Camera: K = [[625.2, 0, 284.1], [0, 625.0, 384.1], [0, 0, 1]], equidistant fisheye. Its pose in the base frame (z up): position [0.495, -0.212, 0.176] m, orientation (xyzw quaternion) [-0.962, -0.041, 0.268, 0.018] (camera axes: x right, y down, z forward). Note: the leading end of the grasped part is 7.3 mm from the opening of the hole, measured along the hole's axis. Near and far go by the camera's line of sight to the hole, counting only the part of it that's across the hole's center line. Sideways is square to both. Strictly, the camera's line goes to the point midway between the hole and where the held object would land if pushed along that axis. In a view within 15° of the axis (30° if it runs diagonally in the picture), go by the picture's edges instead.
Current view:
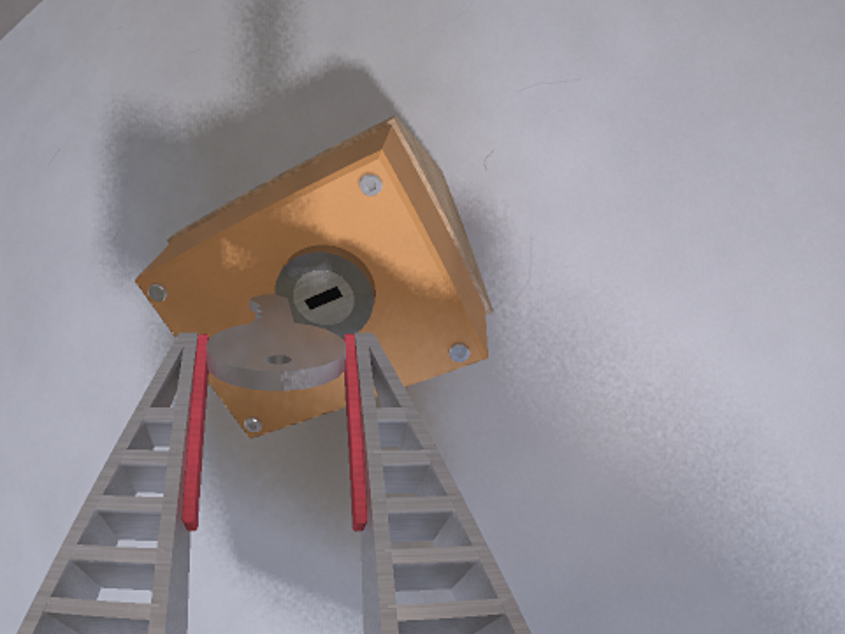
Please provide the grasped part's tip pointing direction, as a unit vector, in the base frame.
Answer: [-0.56, 0.41, -0.72]
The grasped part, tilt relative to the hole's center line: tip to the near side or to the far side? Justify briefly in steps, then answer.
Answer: Tip at [267, 299]
30 mm back along its center line: [275, 346]
If it were straight, that would be at [225, 375]
The difference has a component of 40.4 px to the near side
At about 4.38 px/mm, that's 40.4 / 4.38 = 9.2 mm
Its rear end leans asin(9.2 / 30) = 18° that way, so its tip points to the far side
So: far side
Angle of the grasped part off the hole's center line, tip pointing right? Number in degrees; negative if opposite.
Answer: -11
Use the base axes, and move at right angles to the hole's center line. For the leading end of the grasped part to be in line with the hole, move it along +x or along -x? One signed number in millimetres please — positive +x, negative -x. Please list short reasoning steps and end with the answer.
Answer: Move right ≈ 11.2 mm, along [0.78, -0.34, -0.53]
Move to the far side ≈ -2.2 mm, along [-0.58, -0.72, -0.39]
x: 11.2 × 0.78 + -2.2 × -0.58 = 10.0 mm
So: 10.0
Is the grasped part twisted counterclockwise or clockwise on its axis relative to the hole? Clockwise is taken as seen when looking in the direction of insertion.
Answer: clockwise
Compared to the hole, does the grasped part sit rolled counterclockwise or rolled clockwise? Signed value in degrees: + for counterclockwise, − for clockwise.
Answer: -32
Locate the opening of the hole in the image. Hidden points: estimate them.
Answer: [323, 298]
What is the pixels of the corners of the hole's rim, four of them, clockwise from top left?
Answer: [303, 300], [336, 285], [343, 296], [310, 310]
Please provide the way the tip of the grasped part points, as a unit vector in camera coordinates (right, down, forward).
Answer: [-0.07, -0.41, 0.91]
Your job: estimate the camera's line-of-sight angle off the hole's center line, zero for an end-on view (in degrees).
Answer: 30°
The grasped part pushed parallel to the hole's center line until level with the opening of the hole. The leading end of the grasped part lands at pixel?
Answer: [275, 284]
